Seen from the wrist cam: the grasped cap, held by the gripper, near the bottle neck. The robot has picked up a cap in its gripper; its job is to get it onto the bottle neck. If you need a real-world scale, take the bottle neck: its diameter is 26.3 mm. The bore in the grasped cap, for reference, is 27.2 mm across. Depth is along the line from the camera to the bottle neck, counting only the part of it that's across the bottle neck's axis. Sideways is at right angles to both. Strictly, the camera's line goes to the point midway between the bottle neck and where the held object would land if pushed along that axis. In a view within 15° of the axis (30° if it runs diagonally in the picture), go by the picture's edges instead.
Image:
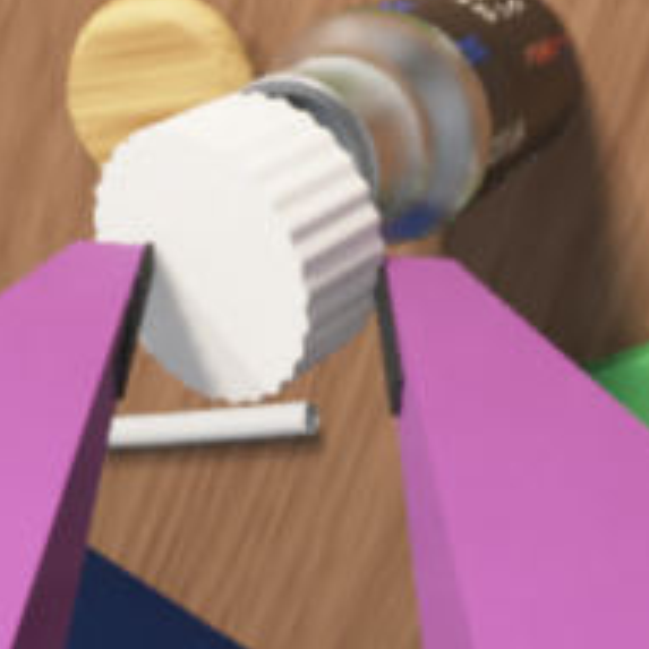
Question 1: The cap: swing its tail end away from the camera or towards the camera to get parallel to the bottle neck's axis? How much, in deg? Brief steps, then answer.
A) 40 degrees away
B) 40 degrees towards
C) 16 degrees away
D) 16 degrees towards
If it were straight, the cap would be seen about 31° from end-on
It's seen about 47° from end-on
Its tail end leans 47 - 31 = 16° away from the camera, so its leading end points towards the camera
=> D

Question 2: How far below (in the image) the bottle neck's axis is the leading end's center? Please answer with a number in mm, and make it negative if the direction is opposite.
+5.5

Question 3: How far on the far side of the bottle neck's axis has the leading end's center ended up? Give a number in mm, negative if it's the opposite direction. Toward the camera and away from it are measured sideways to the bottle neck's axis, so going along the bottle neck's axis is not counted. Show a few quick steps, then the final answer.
Leading end at [273, 225], bottle neck at [289, 168]
Gap along the axis ≈ 24.0 mm
Pushed straight on, it lands at [351, 180]
Its miss has a component of 49.5 px towards the camera
Scale that way ≈ 6.43 px/mm
Offset = 49.5 / 6.43 = 7.7 mm
=> -7.7
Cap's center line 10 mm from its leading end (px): [217, 254]
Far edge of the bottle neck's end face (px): [221, 205]
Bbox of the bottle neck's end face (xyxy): [210, 80, 372, 256]
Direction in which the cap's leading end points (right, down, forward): [0.67, -0.27, 0.70]
